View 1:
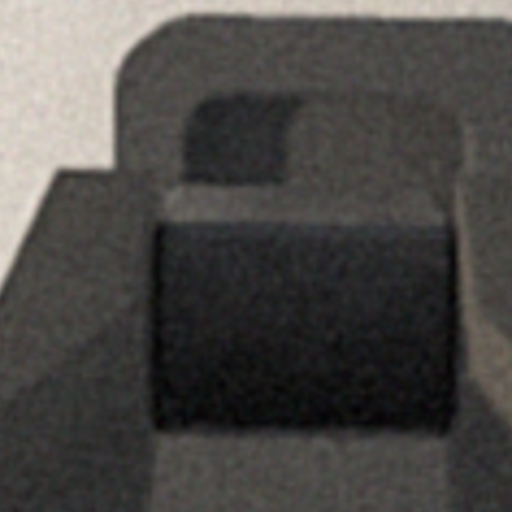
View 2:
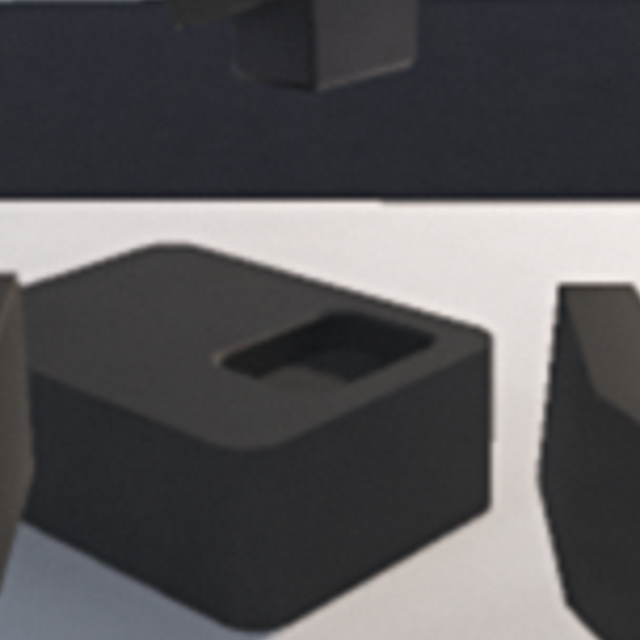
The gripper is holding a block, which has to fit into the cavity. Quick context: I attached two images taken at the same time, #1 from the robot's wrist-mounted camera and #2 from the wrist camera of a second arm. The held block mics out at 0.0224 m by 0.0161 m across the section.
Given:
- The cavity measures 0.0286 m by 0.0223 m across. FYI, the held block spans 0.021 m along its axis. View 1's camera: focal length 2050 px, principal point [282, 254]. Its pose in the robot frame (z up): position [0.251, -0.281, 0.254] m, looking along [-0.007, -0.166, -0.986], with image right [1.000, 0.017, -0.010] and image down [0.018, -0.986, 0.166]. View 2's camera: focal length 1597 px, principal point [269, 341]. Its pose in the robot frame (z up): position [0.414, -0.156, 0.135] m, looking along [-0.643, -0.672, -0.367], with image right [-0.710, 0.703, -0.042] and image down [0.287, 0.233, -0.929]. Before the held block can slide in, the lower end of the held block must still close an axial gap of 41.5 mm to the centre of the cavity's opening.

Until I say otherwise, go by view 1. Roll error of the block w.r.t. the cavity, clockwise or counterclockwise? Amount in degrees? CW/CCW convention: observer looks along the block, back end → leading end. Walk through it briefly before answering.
Across its leading end, its midline runs from [178, 280] to [426, 284]
Matched to the cavity, that would run from [178, 280] to [426, 284]
So it's rolled about 0°
So: 0°

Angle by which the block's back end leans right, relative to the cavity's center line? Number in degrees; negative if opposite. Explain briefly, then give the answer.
Leading end at [302, 282]
20 mm back along its center line: [303, 331]
If it were straight, that would be at [302, 331]
The difference has a component of 1.3 px right
At about 13.66 px/mm, that's 1.3 / 13.66 = 0.1 mm
Its back end leans asin(0.1 / 20) = 0° that way
So: 0
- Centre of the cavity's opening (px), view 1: [326, 207]
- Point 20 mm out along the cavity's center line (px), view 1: [328, 237]
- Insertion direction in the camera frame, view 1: [0.01, -0.17, 0.99]
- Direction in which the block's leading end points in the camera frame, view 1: [0.01, -0.17, 0.99]
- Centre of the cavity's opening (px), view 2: [325, 348]
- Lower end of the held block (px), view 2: [327, 71]
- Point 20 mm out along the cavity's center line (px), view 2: [321, 221]
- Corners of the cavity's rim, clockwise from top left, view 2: [205, 358], [336, 306], [444, 338], [313, 397]
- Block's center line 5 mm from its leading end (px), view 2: [326, 36]
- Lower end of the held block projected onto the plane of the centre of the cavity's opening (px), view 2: [335, 343]
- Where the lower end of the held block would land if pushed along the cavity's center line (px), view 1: [302, 209]
